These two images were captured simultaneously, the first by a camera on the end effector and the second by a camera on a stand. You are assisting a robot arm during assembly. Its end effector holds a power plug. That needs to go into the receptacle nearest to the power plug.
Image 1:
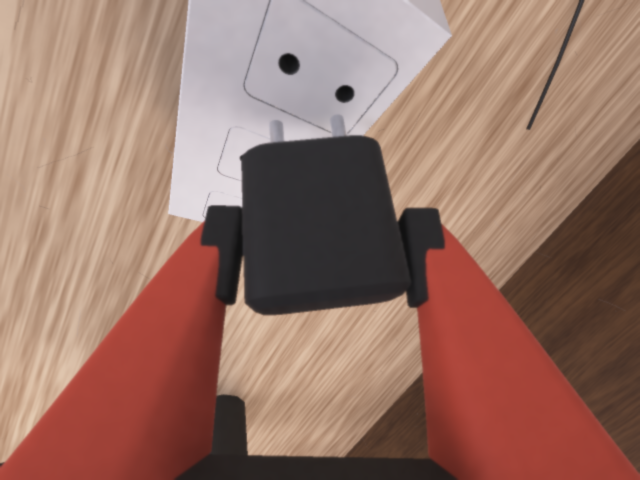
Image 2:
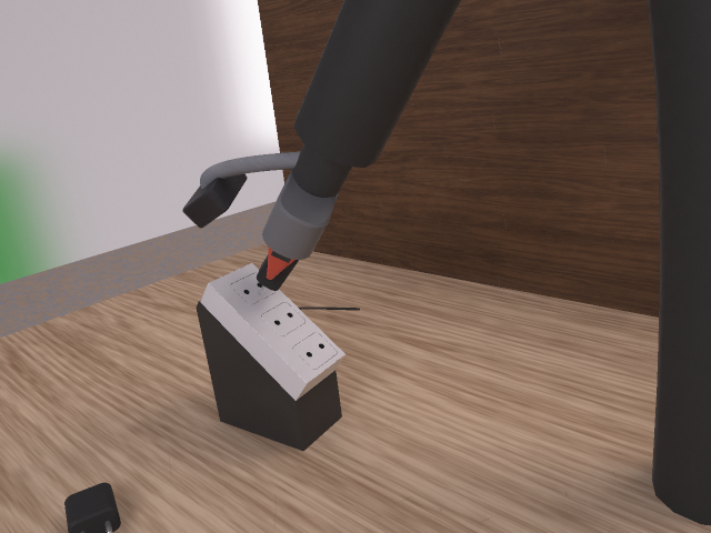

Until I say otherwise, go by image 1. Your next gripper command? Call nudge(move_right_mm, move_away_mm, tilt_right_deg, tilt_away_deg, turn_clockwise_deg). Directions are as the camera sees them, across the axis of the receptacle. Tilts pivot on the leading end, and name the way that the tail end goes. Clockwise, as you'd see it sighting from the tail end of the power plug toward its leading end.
nudge(3.2, -7.9, -8, -6, 29)
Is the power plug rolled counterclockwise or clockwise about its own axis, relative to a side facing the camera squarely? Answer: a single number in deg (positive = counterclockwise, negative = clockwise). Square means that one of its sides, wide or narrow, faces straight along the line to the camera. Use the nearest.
-2.7
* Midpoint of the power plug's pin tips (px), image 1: (306, 121)
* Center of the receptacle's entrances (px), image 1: (318, 80)
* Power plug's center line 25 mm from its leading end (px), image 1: (314, 191)
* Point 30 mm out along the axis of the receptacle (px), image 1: (316, 156)
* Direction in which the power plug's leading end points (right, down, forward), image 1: [-0.11, -0.94, 0.33]
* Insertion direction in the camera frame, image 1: [0.02, -0.90, 0.44]
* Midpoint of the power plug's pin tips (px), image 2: (262, 288)
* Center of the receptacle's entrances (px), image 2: (253, 288)
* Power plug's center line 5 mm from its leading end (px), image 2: (264, 284)
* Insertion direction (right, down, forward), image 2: [-0.42, 0.68, 0.60]
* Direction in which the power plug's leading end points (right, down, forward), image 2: [-0.54, 0.70, 0.47]
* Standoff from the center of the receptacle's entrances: 9 mm
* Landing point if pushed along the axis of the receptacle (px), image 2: (259, 293)
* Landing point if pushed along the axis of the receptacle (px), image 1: (307, 102)
